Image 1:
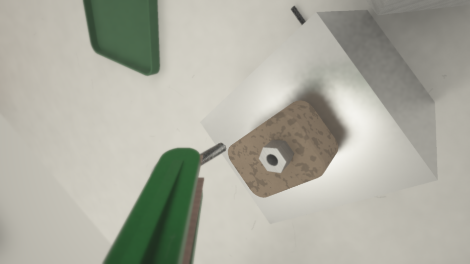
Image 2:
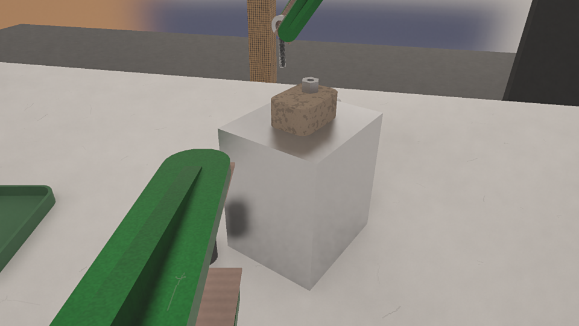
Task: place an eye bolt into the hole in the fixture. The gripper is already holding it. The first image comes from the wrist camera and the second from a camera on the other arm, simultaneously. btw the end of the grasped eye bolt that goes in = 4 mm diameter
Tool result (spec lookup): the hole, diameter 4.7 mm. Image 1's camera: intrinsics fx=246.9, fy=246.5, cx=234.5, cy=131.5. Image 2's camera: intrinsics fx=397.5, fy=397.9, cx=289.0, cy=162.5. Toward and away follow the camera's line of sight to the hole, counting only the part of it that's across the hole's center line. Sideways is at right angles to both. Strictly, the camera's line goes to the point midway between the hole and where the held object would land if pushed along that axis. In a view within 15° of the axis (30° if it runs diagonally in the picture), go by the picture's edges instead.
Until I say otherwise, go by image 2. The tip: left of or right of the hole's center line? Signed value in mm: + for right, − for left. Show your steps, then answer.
Tip at [282, 66], hole at [310, 79]
Gap along the axis ≈ 7.9 mm
Pushed straight in, it lands at [282, 79]
Its miss has a component of 27.8 px left
Scale that way ≈ 1.58 px/mm
Offset = 27.8 / 1.58 = 17.6 mm
So: -17.6
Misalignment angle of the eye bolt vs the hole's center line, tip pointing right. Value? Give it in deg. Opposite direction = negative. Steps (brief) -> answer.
Tip at [282, 66]
30 mm back along its center line: [280, 16]
If it were straight, that would be at [283, 16]
The difference has a component of 2.3 px left
At about 1.71 px/mm, that's 2.3 / 1.71 = 1.3 mm
Its tail end leans asin(1.3 / 30) = 2° that way, so its tip points right
So: 2
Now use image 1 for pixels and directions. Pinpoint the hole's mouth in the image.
[272, 160]
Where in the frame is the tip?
[222, 146]
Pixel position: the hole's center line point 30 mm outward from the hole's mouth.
[222, 207]
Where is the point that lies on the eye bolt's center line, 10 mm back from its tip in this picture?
[204, 157]
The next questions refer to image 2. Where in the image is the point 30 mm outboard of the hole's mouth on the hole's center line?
[312, 30]
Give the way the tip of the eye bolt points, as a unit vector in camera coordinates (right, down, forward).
[0.03, 0.87, 0.49]
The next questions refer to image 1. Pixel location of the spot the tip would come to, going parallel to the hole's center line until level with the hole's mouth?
[234, 138]
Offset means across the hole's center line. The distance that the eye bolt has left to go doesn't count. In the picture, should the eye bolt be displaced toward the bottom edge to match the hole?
Yes
